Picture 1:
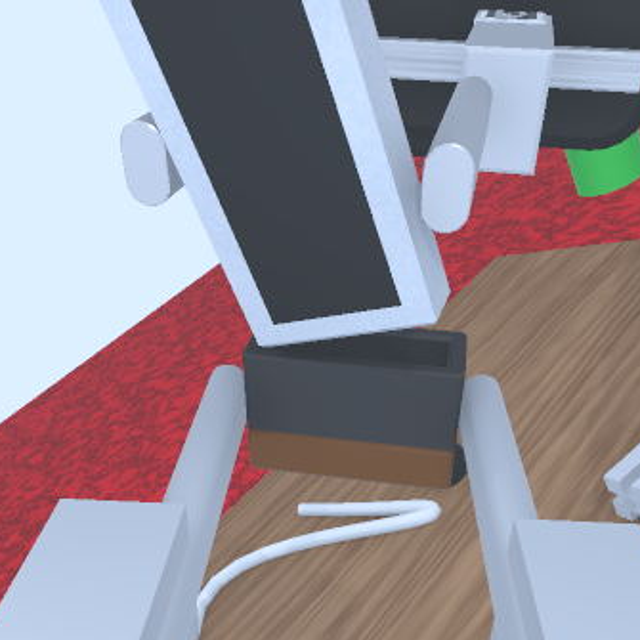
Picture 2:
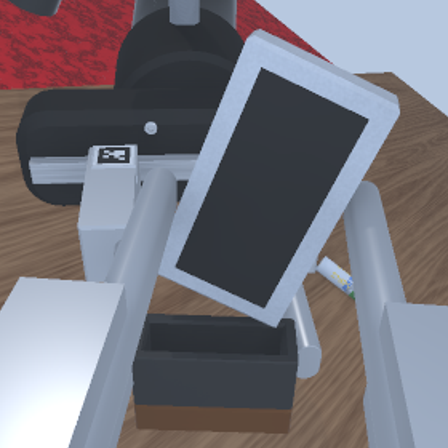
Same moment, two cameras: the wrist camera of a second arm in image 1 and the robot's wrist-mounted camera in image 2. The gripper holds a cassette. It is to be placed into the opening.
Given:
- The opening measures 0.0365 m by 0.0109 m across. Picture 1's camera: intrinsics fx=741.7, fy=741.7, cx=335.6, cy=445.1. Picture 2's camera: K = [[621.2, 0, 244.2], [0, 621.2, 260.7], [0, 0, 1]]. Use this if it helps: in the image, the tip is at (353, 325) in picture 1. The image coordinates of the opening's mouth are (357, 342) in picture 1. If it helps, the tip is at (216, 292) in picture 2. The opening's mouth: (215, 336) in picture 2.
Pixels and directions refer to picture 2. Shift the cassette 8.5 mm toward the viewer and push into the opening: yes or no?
No. Swing the cassette's rear end 20 degrees to the left, pivoting on its tip. Turn it 11 degrees anticlockwise, as seen from its rear end. Then make that move, and slide it straight in.

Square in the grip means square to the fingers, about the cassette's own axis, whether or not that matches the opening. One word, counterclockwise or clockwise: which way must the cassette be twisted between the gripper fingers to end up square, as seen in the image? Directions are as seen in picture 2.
counterclockwise

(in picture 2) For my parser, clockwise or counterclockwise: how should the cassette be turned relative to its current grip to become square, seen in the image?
counterclockwise
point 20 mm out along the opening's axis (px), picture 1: (360, 246)
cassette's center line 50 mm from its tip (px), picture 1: (244, 34)
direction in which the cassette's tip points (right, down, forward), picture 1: [0.33, 0.77, 0.54]
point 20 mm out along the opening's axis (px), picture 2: (216, 276)
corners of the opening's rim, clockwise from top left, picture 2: (149, 320), (283, 325), (285, 353), (144, 348)
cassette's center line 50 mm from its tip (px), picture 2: (296, 129)
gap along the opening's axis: 8.4 mm
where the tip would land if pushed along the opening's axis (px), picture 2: (216, 315)
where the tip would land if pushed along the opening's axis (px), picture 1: (352, 364)

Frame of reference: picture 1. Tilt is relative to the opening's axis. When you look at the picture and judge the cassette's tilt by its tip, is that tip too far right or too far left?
The tip is too far right.

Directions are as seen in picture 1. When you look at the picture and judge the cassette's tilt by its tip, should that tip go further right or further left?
The tip should go further left.
